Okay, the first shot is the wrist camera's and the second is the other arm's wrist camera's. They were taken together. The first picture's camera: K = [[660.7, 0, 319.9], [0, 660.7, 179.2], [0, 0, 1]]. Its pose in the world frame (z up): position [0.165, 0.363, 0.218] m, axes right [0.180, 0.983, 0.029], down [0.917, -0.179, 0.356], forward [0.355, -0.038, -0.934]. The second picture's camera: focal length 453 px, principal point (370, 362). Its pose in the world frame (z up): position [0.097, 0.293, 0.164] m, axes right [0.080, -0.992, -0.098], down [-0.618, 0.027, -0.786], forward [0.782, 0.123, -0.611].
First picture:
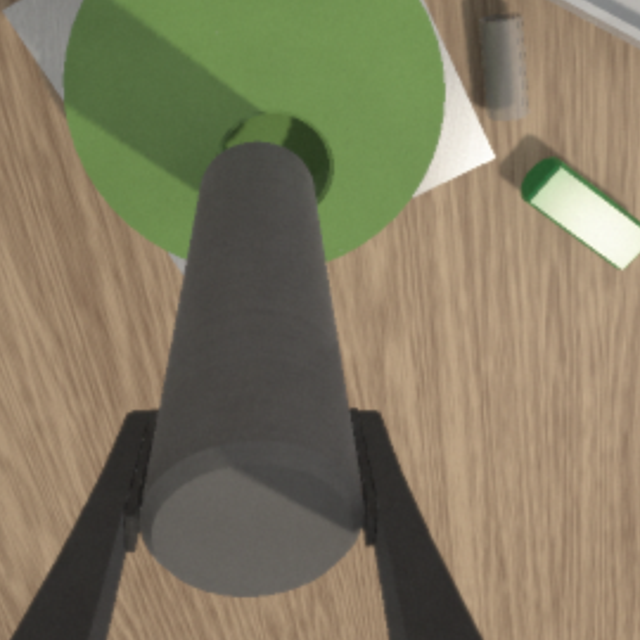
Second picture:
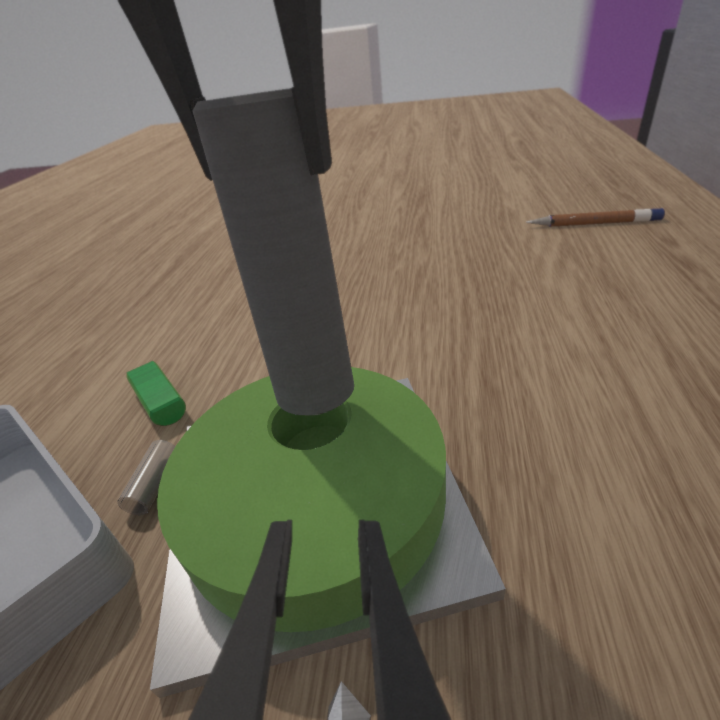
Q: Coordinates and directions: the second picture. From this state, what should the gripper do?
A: Swing the held shaft's back end 6 deg closer to the camera, pivoting on its tip. Move the held shaft 5.0 mm left. Then guide it straight in.
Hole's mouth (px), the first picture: (274, 168)
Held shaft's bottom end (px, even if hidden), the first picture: (257, 190)
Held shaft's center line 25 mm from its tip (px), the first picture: (257, 236)
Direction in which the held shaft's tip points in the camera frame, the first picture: [-0.08, -0.44, 0.89]
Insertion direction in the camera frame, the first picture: [-0.03, -0.36, 0.93]
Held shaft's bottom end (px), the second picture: (316, 394)
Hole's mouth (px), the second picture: (309, 417)
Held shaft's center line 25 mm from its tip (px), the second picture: (304, 340)
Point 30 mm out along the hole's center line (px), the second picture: (295, 361)
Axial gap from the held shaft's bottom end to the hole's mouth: 11.9 mm
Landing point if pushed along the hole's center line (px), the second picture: (321, 414)
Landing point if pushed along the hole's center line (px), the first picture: (259, 176)
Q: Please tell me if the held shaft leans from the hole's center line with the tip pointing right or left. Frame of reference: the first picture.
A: Left
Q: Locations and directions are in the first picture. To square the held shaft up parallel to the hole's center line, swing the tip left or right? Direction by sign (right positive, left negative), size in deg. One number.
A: 4
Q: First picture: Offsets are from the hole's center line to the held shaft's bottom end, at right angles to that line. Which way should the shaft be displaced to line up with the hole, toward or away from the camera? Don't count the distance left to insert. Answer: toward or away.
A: toward
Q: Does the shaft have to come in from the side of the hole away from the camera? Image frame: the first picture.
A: Yes
